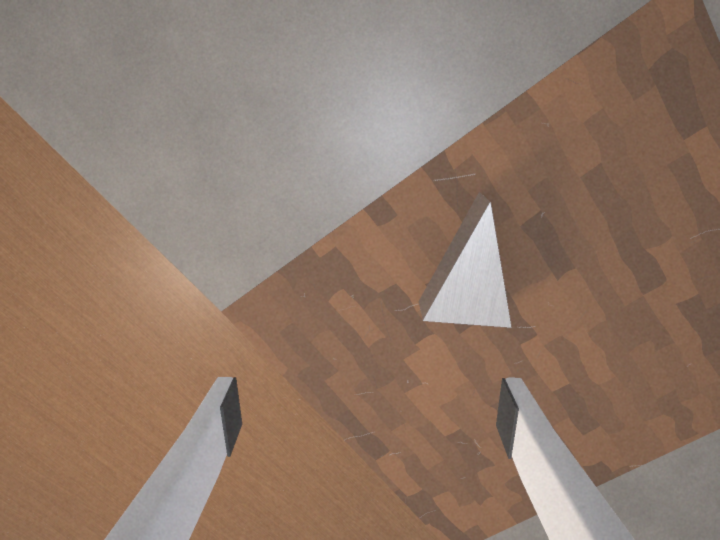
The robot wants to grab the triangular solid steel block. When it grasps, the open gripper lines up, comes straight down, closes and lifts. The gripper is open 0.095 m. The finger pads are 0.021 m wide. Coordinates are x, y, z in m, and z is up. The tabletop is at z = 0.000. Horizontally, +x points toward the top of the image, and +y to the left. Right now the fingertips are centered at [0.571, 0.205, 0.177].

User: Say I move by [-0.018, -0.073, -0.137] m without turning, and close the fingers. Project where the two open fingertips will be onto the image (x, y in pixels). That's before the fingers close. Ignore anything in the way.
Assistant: [406, 290] and [551, 290]

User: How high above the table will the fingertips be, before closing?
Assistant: 0.040 m

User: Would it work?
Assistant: No.

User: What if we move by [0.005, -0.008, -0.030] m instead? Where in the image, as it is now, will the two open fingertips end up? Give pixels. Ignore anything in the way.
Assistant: [276, 346] and [501, 346]

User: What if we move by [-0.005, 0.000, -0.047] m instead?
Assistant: [267, 344] and [470, 344]

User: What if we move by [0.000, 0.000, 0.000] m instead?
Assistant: [239, 400] and [498, 401]

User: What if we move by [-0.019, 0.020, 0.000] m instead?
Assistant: [192, 440] and [440, 442]

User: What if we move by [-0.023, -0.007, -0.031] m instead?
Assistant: [278, 397] and [489, 398]

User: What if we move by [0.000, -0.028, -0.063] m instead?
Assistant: [329, 320] and [522, 320]

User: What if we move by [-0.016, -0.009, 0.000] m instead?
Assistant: [266, 434] and [516, 436]

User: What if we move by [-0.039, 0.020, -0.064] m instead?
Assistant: [241, 382] and [420, 383]
